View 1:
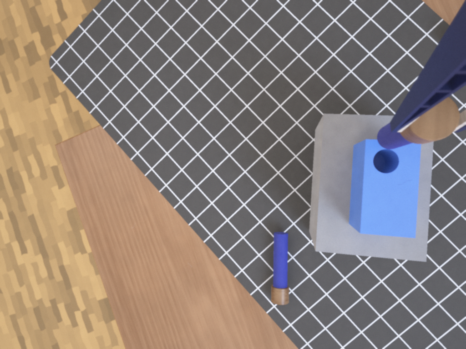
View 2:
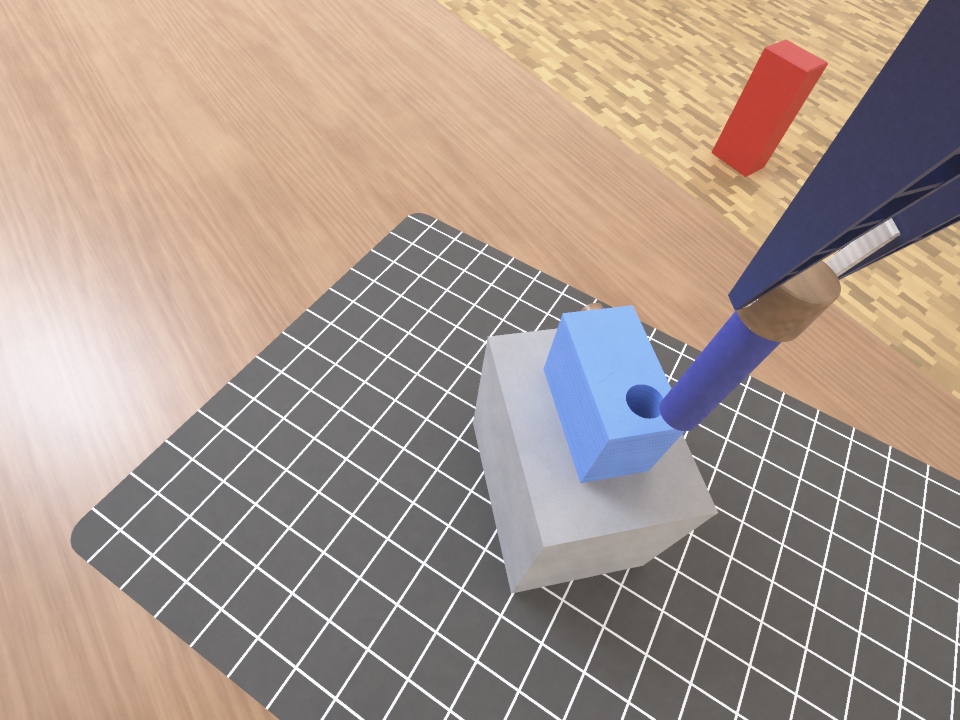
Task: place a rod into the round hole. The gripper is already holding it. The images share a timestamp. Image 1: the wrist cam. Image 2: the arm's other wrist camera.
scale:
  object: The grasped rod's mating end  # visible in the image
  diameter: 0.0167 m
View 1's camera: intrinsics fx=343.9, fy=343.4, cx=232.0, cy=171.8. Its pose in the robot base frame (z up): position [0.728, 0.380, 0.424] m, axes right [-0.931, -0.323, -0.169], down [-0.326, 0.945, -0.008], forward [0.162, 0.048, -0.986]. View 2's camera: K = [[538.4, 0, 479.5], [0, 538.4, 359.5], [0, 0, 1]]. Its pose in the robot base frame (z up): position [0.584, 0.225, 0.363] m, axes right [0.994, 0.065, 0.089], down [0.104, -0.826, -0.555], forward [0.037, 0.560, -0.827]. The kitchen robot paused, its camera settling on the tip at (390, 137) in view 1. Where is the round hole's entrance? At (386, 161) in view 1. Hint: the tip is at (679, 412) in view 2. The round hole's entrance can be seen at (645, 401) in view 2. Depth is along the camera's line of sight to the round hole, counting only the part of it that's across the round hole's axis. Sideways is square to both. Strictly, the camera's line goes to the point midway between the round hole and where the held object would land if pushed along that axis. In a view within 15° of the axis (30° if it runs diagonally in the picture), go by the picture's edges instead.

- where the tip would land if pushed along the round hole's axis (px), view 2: (663, 431)
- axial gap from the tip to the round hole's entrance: 16.9 mm
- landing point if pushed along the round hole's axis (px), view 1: (383, 139)
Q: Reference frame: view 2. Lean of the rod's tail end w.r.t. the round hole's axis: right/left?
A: right
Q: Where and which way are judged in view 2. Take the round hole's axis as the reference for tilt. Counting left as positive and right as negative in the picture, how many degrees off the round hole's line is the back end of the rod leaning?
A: -2°
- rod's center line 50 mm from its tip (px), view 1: (412, 126)
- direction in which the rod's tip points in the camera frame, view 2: [-0.13, 0.56, 0.82]
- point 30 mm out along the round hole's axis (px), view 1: (398, 159)
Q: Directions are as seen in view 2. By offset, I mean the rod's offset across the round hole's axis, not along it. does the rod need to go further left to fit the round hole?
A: yes
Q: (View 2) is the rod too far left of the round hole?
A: no
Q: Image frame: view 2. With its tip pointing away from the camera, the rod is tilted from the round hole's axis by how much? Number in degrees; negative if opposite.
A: -2
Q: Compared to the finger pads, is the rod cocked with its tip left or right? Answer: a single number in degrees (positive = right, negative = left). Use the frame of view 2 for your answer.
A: -12
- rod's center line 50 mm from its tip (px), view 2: (745, 340)
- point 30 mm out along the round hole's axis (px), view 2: (671, 364)
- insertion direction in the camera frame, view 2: [-0.09, 0.55, 0.83]
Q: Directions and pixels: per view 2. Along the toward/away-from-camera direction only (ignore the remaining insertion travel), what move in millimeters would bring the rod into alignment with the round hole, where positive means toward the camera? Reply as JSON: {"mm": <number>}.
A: {"mm": -7.4}
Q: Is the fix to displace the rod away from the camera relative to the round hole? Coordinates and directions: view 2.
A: Yes
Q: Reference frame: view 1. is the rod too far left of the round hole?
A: yes
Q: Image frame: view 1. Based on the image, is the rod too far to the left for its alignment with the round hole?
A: Yes
